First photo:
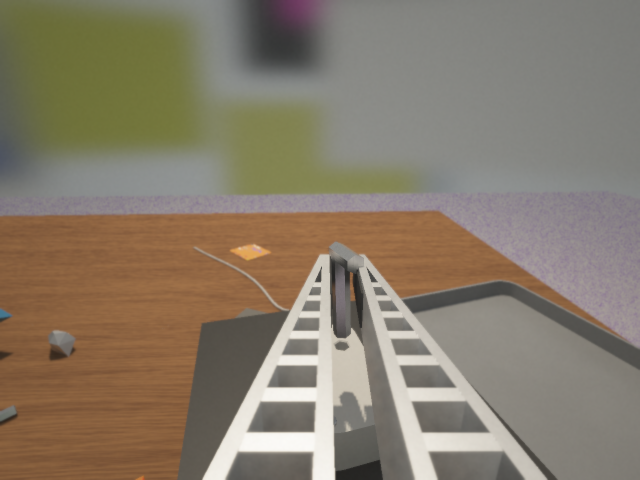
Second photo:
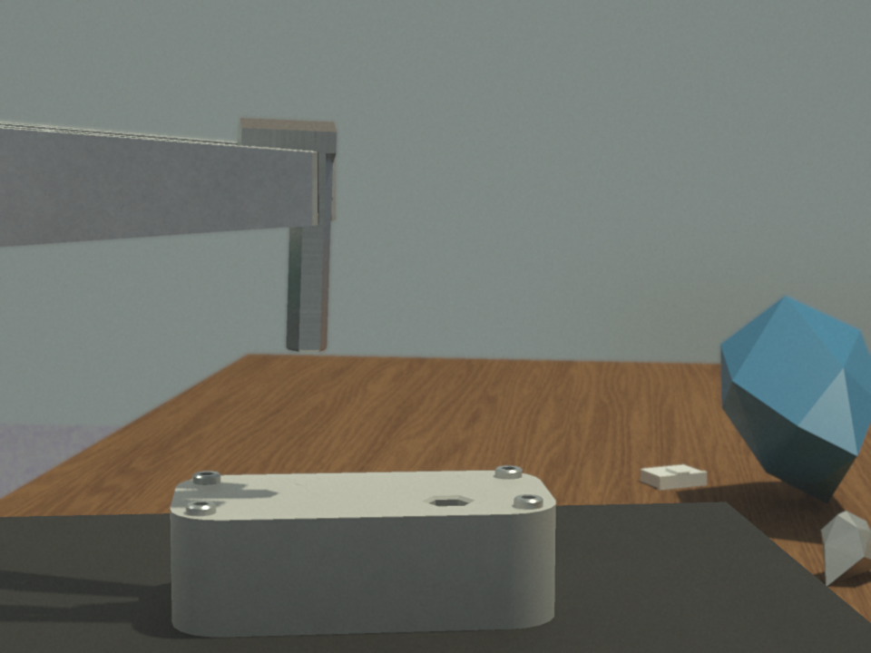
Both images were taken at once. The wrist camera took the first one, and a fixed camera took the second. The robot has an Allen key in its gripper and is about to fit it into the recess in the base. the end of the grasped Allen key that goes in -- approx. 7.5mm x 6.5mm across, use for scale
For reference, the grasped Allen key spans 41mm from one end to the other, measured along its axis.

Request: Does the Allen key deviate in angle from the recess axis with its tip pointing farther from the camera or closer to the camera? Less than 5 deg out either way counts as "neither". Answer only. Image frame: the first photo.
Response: neither

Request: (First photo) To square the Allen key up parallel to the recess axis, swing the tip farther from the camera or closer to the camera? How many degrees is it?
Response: Farther, 2 deg

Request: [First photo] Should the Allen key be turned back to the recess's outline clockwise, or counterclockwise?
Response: clockwise

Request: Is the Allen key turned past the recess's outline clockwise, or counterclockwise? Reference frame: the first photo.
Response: counterclockwise

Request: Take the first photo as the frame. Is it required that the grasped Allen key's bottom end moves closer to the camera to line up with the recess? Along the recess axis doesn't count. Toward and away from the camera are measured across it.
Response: No

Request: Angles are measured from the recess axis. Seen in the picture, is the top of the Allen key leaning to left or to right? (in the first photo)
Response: left
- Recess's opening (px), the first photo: [341, 345]
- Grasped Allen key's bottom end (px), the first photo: [342, 334]
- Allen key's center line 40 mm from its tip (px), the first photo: [339, 246]
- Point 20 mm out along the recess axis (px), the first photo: [342, 312]
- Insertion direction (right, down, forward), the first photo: [0.00, 0.94, 0.33]
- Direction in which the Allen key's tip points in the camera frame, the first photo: [0.03, 0.95, 0.30]
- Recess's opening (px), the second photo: [448, 500]
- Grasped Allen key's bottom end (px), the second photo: [306, 350]
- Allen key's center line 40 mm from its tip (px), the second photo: [313, 126]
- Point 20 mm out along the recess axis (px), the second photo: [449, 389]
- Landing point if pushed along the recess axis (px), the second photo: [307, 492]
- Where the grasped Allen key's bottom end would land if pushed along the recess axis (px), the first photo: [341, 382]
